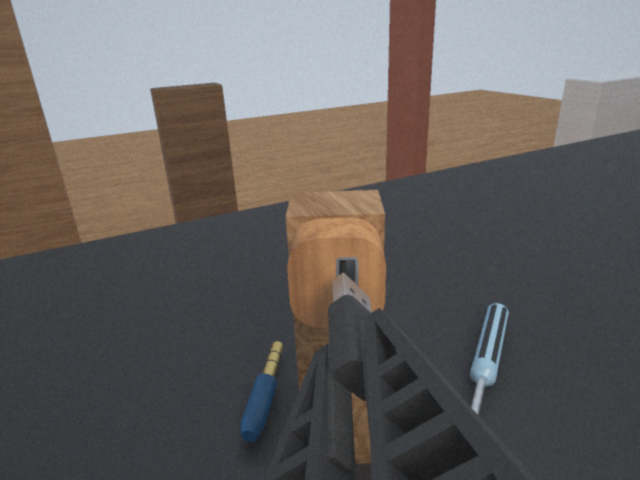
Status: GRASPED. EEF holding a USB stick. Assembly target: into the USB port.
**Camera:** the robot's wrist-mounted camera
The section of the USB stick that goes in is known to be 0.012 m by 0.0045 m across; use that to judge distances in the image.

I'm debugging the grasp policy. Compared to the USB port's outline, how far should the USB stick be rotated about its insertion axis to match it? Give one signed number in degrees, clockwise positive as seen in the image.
40°
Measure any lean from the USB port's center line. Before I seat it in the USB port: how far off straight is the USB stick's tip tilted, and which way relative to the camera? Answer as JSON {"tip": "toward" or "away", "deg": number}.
{"tip": "toward", "deg": 4}
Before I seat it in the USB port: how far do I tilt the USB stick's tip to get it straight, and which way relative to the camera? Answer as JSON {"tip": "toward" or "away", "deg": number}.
{"tip": "away", "deg": 4}
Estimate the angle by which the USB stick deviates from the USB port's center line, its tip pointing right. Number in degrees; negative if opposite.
-1
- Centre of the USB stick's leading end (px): (350, 288)
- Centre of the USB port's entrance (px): (347, 277)
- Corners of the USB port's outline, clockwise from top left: (338, 259), (355, 259), (355, 295), (339, 295)
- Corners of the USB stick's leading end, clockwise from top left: (331, 280), (343, 271), (369, 296), (358, 304)
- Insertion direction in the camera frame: [0.02, -0.43, 0.90]
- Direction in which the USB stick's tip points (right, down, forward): [-0.01, -0.49, 0.87]
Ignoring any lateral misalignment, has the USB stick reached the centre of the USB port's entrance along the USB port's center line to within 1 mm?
No
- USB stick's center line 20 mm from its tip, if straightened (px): (354, 329)
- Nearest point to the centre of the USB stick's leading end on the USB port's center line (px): (348, 287)
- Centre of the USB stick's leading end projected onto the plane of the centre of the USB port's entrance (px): (350, 279)
